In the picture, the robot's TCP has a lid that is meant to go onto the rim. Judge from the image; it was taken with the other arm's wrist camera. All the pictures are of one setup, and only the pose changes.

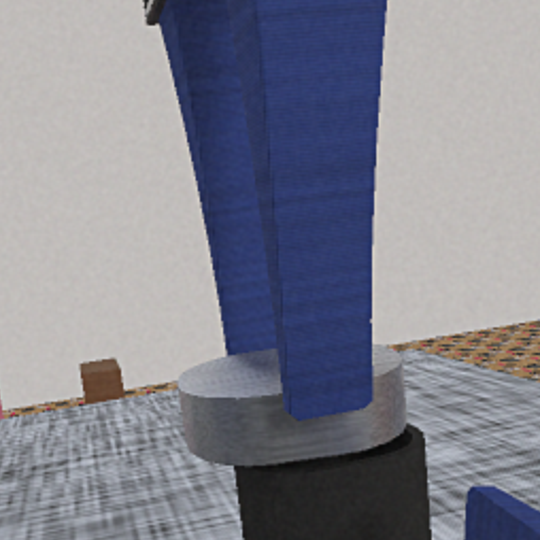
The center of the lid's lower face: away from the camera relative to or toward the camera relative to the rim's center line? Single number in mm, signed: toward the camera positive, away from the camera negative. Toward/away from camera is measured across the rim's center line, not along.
2.5

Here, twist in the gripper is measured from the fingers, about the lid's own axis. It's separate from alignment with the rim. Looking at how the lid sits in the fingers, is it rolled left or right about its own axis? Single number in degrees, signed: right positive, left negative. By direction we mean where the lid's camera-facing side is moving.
-10

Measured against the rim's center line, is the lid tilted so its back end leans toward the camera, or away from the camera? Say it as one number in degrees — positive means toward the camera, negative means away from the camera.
3

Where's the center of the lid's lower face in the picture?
[293, 428]

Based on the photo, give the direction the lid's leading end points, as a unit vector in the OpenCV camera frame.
[0.14, 0.96, 0.23]

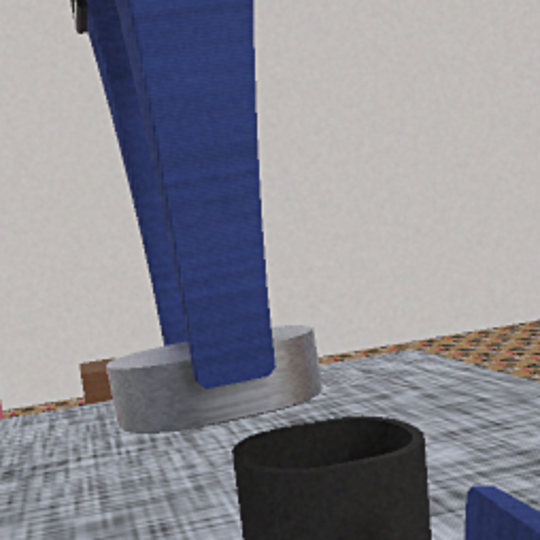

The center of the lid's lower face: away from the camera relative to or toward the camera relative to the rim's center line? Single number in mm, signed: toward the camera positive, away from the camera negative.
-4.2

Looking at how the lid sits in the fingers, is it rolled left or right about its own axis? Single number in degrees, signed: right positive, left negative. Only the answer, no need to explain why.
0

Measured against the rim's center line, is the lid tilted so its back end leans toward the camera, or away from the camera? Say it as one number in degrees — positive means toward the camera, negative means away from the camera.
-3

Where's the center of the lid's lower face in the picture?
[219, 404]

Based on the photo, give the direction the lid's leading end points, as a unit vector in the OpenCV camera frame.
[0.18, 0.97, 0.14]

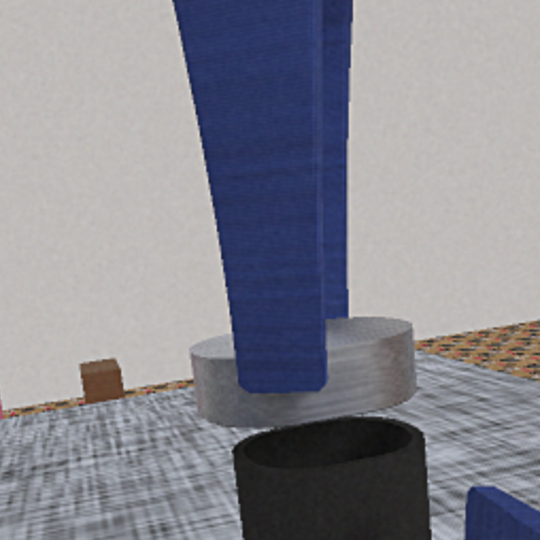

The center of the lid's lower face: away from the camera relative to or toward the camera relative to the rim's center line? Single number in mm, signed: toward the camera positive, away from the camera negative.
0.9

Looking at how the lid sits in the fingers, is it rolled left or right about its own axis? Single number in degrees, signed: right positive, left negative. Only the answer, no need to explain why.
28

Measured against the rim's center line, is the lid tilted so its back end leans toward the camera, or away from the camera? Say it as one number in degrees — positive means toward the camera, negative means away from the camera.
0

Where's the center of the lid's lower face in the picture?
[304, 398]

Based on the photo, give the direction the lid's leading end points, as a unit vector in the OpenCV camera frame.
[0.13, 0.97, 0.19]

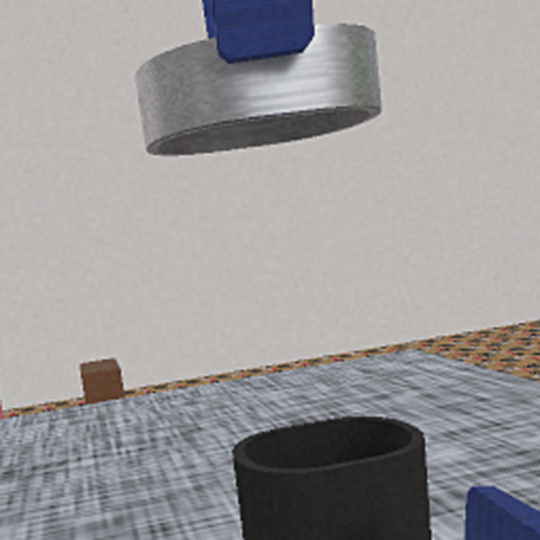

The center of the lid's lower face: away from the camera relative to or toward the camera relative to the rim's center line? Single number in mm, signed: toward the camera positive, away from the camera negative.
2.0

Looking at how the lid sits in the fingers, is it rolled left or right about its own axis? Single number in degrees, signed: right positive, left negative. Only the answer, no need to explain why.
12

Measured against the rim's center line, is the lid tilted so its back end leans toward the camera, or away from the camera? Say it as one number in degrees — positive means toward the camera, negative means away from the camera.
0

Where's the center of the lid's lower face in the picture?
[261, 134]

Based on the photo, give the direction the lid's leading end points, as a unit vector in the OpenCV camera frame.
[0.15, 0.97, 0.18]

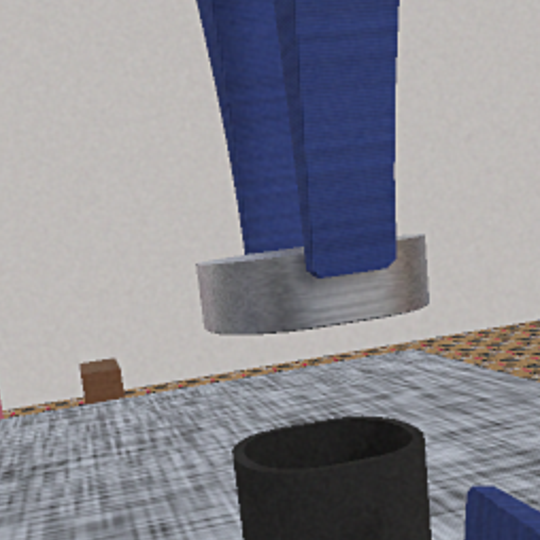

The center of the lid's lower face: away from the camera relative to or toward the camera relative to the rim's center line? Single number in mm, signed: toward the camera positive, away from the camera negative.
0.0

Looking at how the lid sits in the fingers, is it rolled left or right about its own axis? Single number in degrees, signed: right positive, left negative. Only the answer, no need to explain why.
0

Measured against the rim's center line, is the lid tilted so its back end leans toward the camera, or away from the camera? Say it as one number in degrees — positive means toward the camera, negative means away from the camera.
0

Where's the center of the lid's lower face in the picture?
[313, 314]

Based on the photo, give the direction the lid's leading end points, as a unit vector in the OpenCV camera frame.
[0.13, 0.97, 0.19]

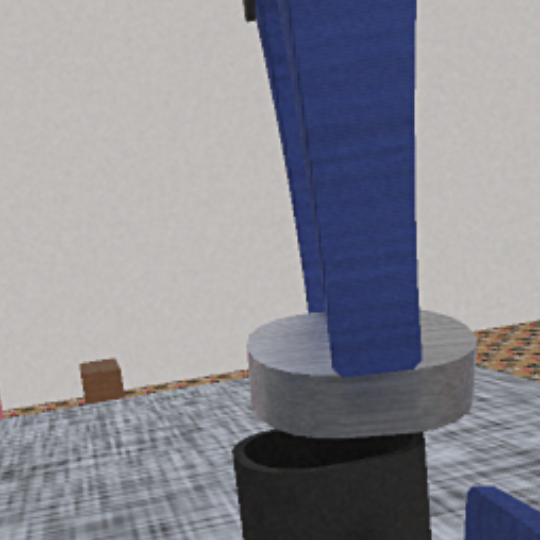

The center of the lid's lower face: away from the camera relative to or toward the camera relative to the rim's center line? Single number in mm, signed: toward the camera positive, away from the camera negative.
-3.0

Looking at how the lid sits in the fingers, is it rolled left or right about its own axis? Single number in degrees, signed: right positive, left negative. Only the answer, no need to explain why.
3

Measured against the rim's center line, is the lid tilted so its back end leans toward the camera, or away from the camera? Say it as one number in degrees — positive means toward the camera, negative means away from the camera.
11

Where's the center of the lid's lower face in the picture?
[357, 396]

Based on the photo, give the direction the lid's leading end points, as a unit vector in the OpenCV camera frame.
[0.10, 0.92, 0.38]

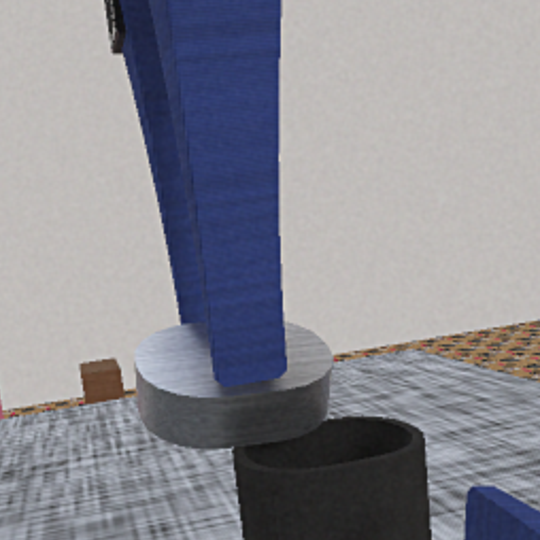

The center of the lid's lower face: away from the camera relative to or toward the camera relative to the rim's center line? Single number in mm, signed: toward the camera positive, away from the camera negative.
-15.6

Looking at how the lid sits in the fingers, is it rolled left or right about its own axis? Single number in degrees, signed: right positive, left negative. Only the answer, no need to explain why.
1

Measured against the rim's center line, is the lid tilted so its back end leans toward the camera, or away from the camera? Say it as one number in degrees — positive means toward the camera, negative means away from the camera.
18

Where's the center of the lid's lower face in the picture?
[232, 402]

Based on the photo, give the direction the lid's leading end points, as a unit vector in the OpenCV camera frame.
[0.01, 0.87, 0.49]

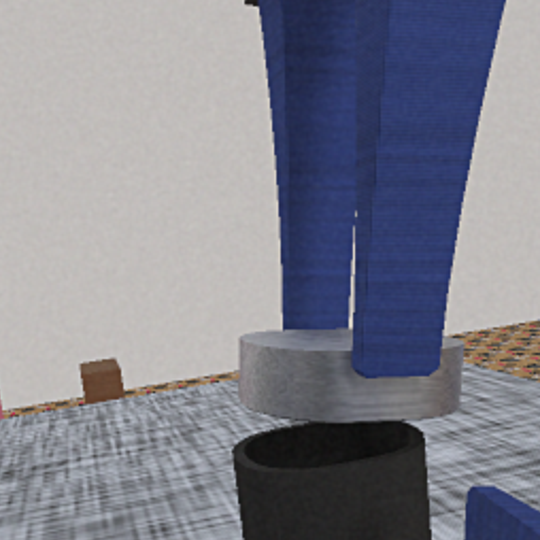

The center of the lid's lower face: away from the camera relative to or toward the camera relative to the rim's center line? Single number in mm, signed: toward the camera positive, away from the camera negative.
-1.8

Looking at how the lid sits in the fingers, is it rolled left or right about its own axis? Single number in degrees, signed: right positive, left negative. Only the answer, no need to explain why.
0

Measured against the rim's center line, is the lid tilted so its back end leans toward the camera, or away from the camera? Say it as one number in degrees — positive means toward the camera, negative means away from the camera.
-3

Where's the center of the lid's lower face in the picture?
[345, 401]

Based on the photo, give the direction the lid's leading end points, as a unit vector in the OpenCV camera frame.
[0.00, 0.99, 0.16]
